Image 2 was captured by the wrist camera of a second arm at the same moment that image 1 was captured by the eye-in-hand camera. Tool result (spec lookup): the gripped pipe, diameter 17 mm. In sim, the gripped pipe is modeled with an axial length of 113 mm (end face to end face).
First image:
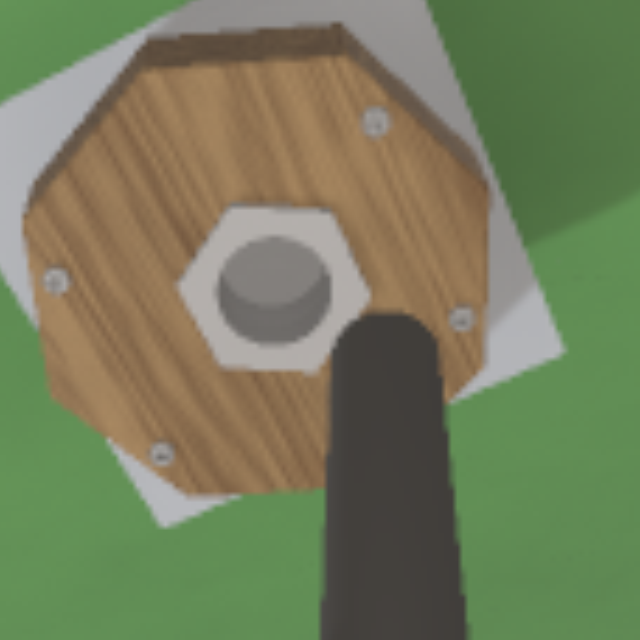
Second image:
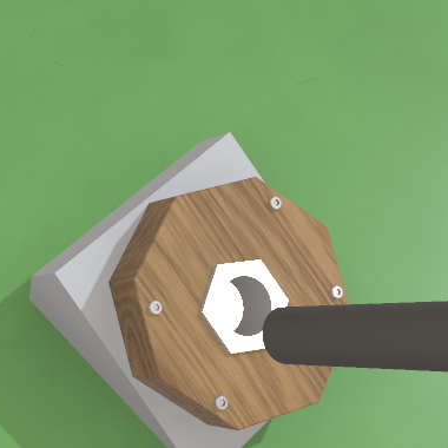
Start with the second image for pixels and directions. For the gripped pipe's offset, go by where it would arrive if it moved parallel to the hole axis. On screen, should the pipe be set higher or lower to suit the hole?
higher
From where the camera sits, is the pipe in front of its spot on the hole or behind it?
in front
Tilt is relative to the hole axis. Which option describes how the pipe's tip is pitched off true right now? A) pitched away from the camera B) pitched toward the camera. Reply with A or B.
B
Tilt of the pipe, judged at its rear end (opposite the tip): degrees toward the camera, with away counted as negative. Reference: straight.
-4.2°
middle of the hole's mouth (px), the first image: (274, 292)
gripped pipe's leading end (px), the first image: (385, 361)
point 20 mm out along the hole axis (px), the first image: (277, 339)
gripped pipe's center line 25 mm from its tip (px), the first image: (387, 438)
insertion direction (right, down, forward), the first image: [-0.02, -0.60, 0.80]
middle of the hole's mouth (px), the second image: (246, 305)
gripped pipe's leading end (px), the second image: (285, 335)
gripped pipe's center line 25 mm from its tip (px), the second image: (344, 335)
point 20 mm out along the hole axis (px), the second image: (279, 304)
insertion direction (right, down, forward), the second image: [-0.31, 0.19, 0.93]
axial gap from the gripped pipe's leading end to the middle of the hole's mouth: 43 mm
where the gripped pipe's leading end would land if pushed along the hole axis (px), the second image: (211, 333)
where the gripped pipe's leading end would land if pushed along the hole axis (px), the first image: (364, 256)
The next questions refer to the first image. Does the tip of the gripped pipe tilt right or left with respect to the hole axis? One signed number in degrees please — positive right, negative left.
4.1
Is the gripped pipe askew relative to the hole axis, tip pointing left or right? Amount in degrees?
4.1° right
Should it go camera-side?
No.
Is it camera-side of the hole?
Yes.
